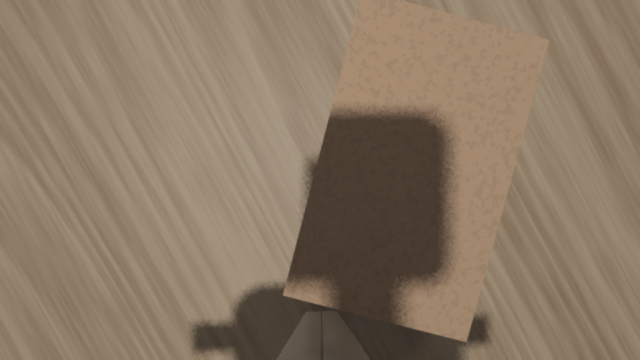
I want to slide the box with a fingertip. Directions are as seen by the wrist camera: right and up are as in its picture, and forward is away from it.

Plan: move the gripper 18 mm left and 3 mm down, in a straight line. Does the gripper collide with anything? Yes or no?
No
